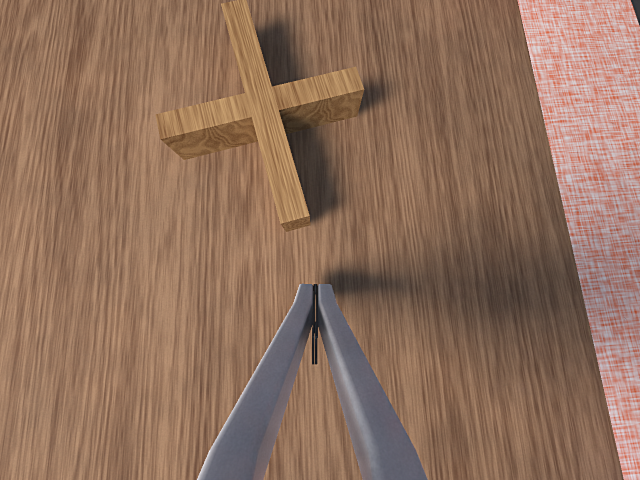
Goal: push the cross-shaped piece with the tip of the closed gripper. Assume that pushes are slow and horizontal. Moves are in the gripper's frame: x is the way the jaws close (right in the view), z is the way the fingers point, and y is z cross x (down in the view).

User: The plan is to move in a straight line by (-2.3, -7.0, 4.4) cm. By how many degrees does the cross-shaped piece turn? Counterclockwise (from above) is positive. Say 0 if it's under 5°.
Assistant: 0

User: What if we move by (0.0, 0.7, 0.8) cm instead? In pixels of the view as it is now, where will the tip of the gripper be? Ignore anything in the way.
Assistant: (315, 296)

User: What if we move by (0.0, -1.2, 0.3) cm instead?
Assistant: (315, 276)

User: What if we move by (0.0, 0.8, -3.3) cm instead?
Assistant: (314, 349)
